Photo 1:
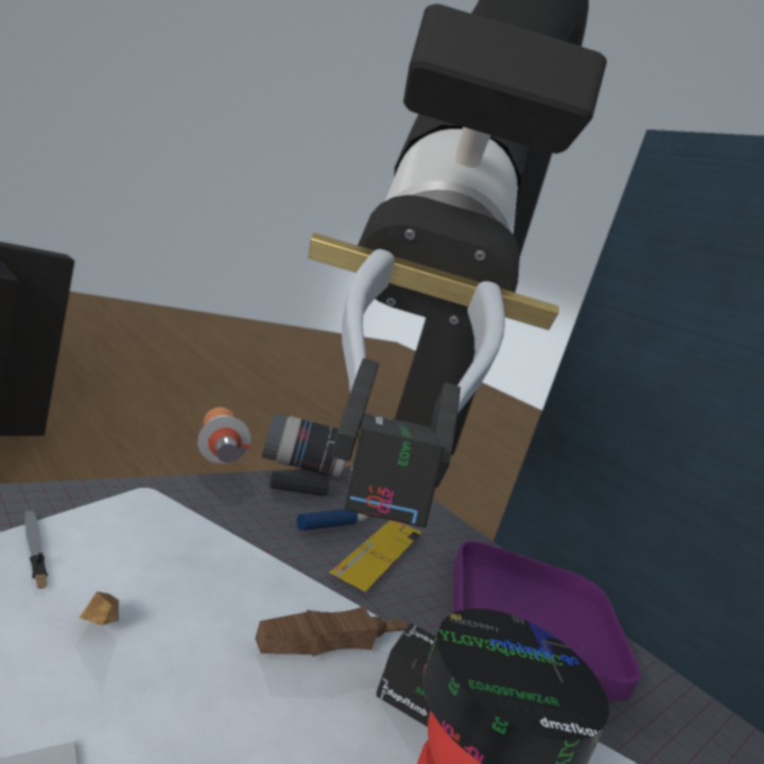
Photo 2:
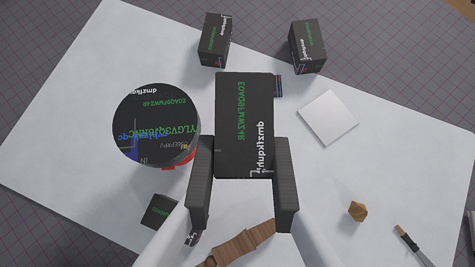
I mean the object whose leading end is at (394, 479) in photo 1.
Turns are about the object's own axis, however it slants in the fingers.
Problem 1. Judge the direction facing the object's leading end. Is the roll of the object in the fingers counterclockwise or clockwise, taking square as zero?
Counterclockwise
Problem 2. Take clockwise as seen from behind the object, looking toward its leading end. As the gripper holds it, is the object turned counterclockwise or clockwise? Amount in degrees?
4 degrees clockwise
